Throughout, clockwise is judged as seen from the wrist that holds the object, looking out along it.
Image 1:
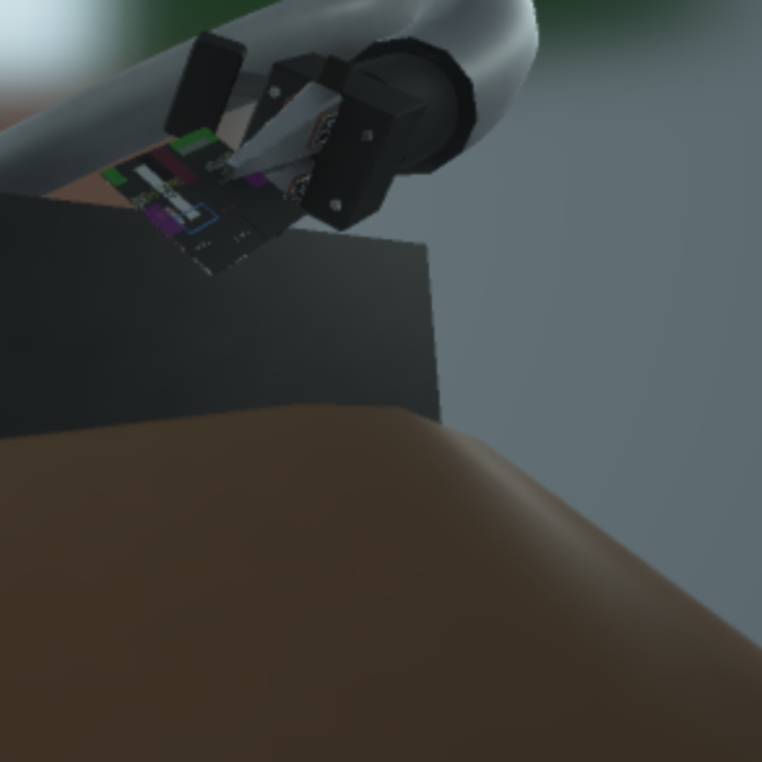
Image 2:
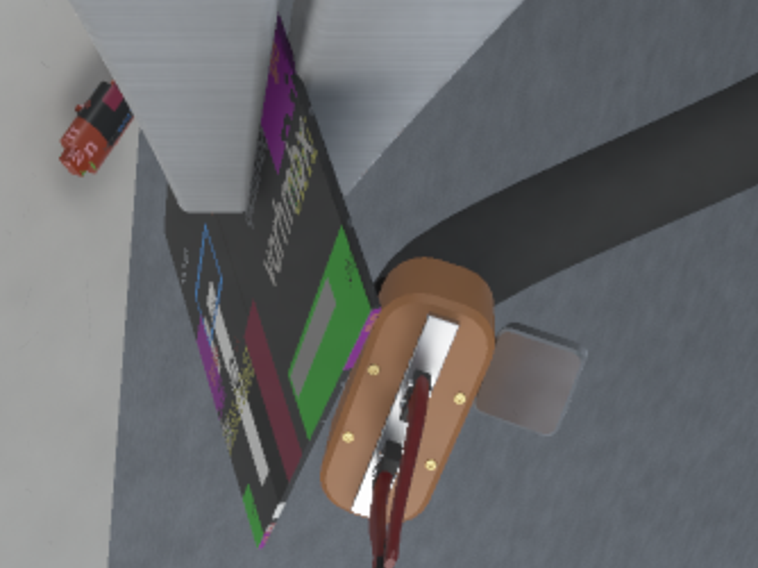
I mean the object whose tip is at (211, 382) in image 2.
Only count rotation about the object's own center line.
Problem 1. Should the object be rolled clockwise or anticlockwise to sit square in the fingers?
Clockwise

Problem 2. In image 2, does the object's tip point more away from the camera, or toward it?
Away

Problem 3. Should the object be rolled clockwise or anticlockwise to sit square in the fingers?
Clockwise
